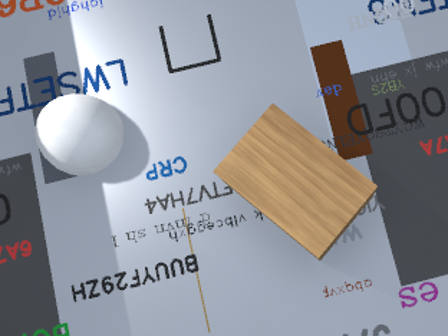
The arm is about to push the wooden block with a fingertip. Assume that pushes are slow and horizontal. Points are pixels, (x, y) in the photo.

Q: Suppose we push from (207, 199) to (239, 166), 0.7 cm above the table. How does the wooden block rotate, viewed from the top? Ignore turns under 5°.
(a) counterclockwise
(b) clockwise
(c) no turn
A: b
